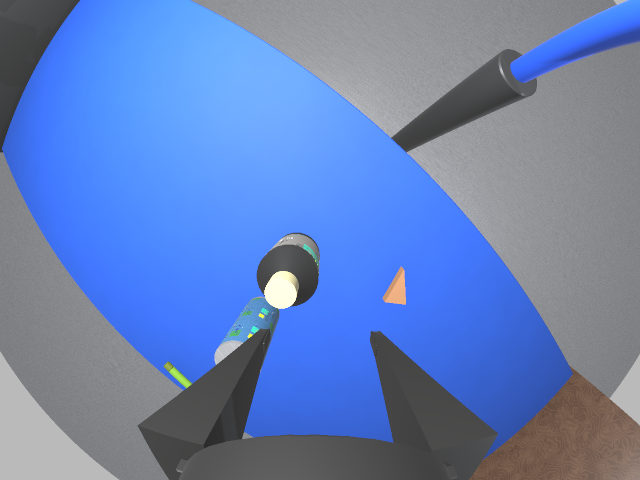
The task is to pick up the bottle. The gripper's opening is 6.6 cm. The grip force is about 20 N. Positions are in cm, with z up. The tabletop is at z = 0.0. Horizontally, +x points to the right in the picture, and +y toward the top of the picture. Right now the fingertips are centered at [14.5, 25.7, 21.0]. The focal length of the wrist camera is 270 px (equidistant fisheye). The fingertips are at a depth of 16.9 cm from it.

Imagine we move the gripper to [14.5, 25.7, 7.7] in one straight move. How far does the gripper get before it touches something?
About 6.0 cm

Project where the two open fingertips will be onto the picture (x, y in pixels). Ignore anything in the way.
[292, 275] and [351, 276]

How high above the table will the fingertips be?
7.7 cm

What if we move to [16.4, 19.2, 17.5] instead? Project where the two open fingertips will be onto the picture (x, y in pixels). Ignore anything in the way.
[305, 378] and [380, 377]

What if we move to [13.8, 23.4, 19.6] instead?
[267, 351] and [356, 354]
